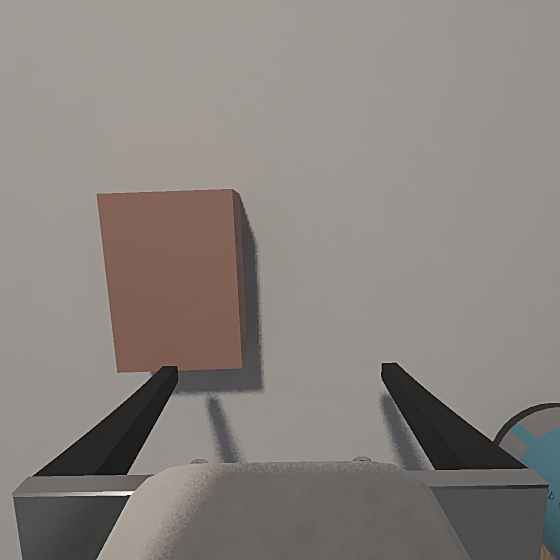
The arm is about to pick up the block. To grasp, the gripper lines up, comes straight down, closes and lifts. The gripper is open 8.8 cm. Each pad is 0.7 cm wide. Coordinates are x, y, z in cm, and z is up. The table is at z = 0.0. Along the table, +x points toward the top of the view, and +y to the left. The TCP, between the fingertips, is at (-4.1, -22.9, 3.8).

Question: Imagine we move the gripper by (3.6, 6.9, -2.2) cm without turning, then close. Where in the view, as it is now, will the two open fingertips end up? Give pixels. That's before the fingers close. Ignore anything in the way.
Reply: (39, 283) and (225, 280)

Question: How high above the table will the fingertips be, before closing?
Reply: 1.7 cm

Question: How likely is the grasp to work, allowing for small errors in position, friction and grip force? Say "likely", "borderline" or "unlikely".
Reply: unlikely

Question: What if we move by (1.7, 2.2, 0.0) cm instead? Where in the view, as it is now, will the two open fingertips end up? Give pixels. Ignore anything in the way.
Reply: (124, 334) and (331, 331)
